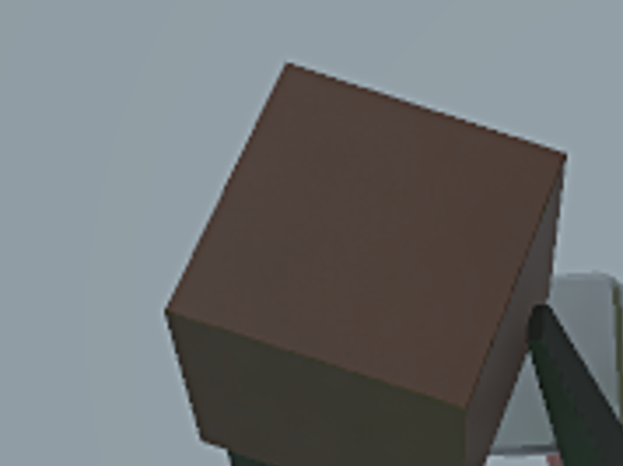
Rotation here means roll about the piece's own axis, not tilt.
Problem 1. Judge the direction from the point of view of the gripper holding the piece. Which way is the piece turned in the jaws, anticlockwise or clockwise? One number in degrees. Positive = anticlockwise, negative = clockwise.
+17.9

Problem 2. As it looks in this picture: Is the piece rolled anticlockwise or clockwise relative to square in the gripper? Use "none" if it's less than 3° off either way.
Clockwise

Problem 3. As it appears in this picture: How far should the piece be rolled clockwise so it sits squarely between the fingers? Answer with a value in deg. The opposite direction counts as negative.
-17.9
